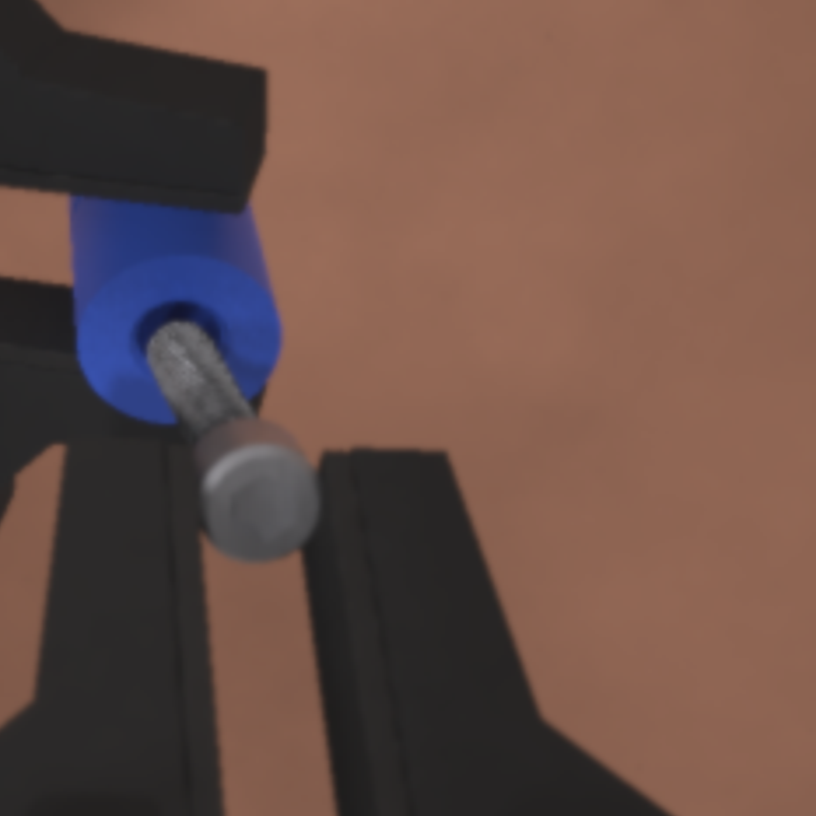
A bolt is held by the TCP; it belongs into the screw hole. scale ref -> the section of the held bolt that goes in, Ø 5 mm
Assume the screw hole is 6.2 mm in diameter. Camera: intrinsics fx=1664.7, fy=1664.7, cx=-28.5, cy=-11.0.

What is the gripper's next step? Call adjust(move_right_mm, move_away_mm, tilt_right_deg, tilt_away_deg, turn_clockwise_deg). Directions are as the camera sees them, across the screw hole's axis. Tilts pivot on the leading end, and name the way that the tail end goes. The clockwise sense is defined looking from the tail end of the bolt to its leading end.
adjust(0.1, -0.3, -8, 12, 0)
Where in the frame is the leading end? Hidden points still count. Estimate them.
(179, 351)
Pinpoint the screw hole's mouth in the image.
(179, 341)
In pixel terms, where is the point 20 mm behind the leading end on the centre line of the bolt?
(247, 478)
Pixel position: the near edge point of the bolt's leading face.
(173, 321)
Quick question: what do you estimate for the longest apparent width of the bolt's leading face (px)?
66 px
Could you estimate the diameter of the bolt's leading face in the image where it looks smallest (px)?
60 px
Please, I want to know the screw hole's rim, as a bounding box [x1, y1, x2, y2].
[137, 306, 221, 376]
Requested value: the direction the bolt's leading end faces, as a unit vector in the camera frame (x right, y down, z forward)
[-0.09, -0.18, 0.98]
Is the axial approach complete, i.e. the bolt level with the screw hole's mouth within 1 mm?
Yes
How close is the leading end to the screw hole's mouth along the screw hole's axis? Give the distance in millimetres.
0.7 mm
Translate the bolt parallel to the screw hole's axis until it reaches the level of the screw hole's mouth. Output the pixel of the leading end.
(178, 345)
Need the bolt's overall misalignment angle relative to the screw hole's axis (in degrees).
15°
